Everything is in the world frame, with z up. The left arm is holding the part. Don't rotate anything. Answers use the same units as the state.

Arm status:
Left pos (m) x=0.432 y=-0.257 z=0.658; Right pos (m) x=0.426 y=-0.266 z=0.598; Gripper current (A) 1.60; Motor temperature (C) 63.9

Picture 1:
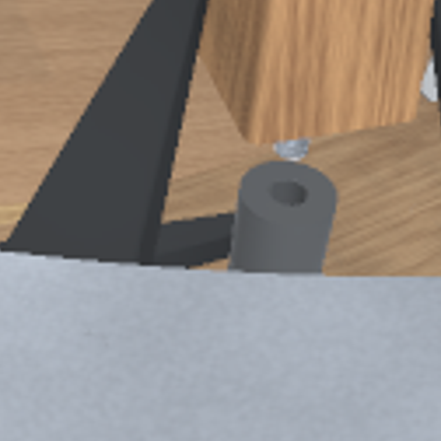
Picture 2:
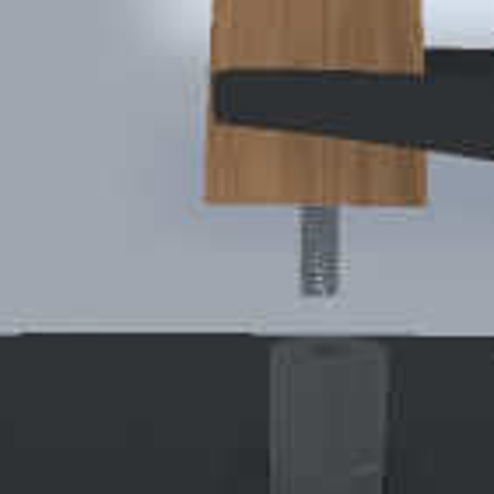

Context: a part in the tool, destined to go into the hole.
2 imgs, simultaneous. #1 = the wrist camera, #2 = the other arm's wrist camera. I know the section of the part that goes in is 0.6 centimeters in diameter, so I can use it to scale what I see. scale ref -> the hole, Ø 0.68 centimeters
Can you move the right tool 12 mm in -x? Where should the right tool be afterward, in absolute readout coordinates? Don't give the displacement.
x=0.414 y=-0.266 z=0.598
